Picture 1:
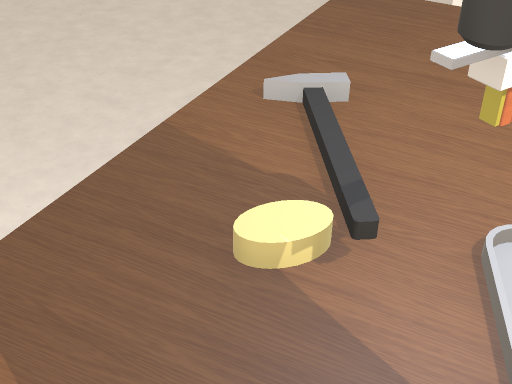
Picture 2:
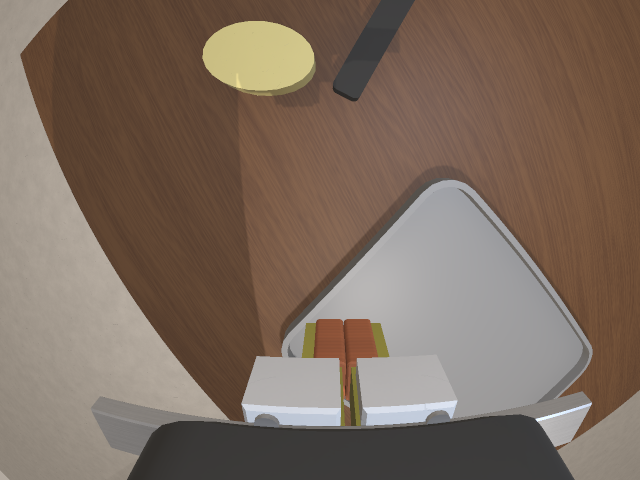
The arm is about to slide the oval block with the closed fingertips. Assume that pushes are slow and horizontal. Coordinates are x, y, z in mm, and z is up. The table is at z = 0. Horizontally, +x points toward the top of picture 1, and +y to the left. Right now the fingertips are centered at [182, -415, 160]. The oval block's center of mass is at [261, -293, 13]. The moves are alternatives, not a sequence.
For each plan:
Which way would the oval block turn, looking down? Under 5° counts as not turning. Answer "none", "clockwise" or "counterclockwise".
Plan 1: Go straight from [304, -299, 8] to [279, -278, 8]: counterclockwise
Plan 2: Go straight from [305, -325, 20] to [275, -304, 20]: none
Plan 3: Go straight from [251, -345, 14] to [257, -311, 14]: none
